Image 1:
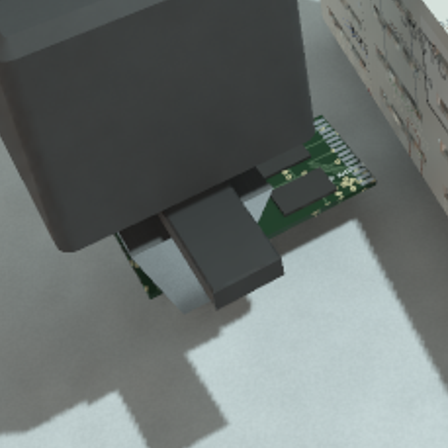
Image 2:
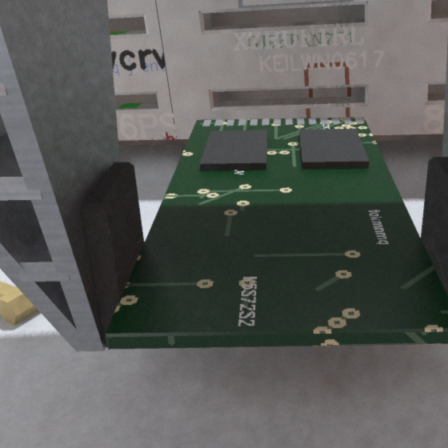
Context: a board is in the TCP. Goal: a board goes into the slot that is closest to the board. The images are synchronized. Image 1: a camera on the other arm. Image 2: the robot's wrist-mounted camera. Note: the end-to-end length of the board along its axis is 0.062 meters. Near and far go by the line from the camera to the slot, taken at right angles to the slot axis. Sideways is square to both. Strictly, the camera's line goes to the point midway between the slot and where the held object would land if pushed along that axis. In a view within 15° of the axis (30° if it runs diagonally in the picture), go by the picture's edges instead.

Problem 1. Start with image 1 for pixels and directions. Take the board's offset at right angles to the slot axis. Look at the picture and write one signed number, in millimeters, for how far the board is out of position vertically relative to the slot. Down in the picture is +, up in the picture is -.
+1 mm
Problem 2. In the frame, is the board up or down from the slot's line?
It's down from the line in the frame.
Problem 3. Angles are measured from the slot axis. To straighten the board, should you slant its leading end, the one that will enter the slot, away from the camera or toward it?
toward
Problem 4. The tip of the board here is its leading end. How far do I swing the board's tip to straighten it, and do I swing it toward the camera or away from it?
6°, toward the camera
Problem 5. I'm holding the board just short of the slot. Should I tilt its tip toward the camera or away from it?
Toward the camera.
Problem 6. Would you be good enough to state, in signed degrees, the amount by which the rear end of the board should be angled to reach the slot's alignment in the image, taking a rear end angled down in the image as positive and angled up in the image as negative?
-7°
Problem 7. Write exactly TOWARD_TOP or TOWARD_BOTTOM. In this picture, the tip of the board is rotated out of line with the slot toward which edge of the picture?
TOWARD_TOP
